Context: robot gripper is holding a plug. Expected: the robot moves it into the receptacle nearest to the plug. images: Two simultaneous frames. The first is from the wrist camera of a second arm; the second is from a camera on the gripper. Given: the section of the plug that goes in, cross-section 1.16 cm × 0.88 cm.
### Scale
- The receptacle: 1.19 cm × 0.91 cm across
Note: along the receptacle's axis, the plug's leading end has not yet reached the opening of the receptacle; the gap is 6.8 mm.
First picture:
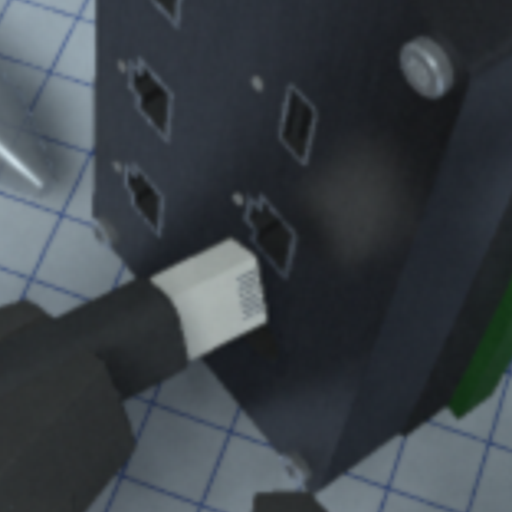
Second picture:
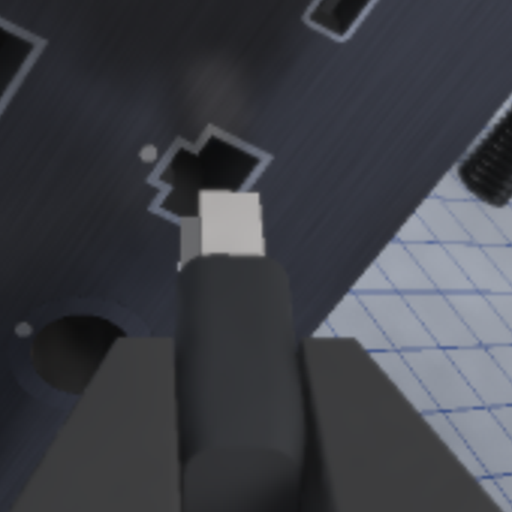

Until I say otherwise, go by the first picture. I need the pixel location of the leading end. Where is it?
[249, 279]
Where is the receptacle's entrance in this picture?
[273, 238]
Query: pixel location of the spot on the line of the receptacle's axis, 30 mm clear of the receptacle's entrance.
[112, 342]
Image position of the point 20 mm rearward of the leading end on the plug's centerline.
[136, 336]
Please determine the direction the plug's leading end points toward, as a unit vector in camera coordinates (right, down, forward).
[0.87, -0.39, 0.30]
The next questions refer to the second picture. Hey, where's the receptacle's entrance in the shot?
[209, 183]
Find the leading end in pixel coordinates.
[228, 235]
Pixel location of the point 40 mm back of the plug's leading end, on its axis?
[238, 458]
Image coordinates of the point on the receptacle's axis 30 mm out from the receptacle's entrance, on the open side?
[224, 350]
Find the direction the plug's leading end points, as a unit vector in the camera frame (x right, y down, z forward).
[0.04, -0.39, 0.92]
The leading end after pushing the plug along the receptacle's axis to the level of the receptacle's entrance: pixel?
[224, 201]
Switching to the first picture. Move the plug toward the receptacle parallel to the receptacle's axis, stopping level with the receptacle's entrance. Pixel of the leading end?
[284, 256]
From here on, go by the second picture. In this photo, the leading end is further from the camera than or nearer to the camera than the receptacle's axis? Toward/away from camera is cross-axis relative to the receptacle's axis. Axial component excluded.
Further
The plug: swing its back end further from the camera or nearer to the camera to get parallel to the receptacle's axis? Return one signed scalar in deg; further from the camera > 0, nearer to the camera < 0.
6
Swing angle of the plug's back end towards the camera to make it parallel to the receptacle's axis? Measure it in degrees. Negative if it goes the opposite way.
-6
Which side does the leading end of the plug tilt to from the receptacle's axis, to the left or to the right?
Right
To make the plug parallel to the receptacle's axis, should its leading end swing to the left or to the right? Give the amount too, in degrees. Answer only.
Left, 2 deg
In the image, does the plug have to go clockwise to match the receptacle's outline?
Yes.
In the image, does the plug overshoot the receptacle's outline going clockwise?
No.
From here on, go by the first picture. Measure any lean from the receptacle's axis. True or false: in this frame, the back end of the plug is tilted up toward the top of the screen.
True
